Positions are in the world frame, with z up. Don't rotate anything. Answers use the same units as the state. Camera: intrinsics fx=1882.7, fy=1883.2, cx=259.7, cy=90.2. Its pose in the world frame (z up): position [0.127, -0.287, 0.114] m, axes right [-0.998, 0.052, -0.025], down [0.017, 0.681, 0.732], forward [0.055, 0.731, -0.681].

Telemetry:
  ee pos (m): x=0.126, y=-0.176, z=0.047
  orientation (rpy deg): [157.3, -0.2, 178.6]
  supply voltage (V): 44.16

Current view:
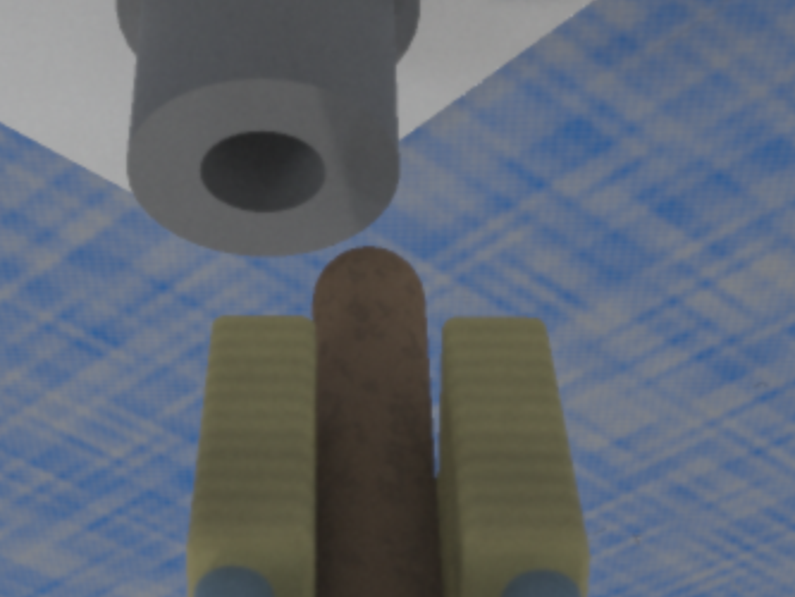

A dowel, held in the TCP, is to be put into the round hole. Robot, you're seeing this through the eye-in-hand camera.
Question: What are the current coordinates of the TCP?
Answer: x=0.126, y=-0.176, z=0.047
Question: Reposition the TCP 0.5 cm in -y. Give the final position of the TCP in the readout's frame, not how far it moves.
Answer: x=0.126, y=-0.181, z=0.047
